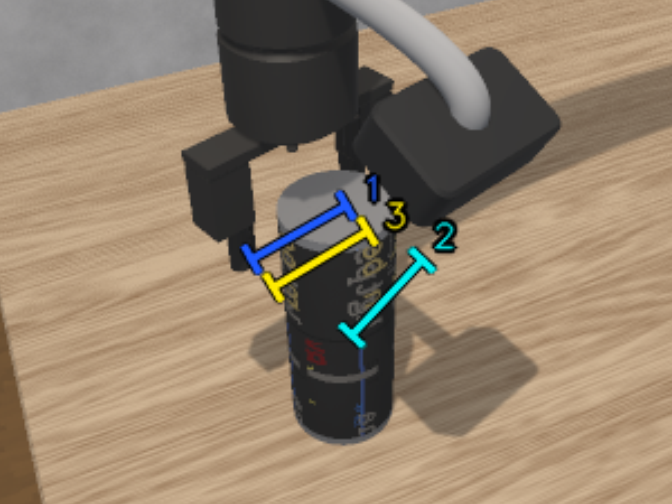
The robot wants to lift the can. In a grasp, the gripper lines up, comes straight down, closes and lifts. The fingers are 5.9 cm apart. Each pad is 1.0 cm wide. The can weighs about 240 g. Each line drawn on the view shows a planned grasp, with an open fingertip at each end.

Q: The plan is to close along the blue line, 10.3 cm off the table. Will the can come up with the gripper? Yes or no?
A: No
